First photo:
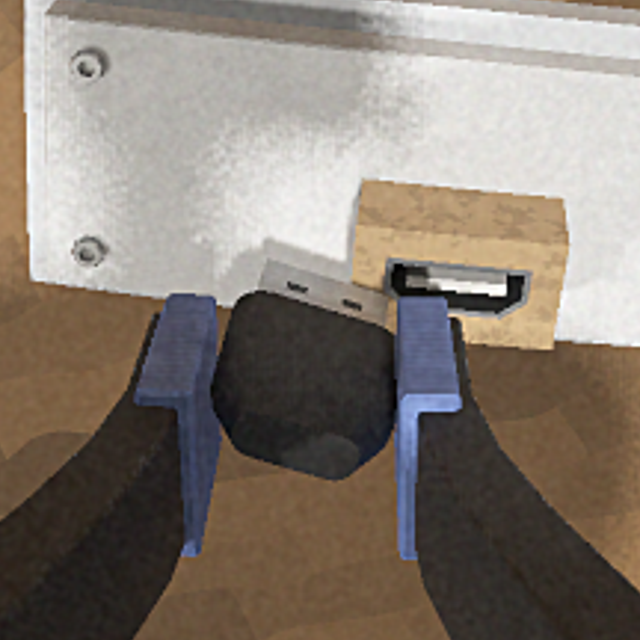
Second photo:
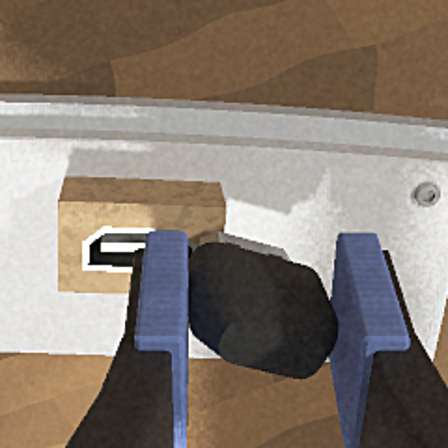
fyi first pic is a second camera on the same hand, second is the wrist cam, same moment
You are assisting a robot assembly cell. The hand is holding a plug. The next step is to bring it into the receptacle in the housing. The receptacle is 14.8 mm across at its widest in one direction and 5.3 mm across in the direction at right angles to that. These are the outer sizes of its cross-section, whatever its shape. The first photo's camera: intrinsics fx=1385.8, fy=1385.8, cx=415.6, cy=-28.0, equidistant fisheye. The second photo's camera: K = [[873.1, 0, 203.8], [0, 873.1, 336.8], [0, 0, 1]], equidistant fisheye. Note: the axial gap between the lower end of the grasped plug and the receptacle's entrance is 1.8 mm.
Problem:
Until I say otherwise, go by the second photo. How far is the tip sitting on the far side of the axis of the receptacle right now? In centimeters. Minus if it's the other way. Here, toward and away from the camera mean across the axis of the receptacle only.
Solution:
0.19
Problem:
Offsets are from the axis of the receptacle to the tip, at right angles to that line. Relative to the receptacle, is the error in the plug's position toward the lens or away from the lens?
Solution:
Away from the lens
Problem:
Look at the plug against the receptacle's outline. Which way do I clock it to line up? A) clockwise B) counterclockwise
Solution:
B
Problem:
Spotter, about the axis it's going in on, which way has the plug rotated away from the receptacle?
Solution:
Clockwise
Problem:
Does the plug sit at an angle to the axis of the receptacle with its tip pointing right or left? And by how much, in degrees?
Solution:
0 degrees
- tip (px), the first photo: (322, 292)
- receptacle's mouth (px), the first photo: (456, 289)
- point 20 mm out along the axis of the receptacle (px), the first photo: (454, 395)
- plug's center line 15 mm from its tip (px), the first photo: (308, 369)
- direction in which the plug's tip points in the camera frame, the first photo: [0.03, -0.32, 0.95]
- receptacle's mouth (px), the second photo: (140, 250)
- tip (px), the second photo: (245, 253)
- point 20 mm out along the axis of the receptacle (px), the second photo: (140, 315)
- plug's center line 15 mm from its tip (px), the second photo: (258, 300)
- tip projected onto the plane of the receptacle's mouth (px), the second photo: (244, 248)
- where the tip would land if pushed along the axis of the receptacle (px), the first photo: (323, 283)
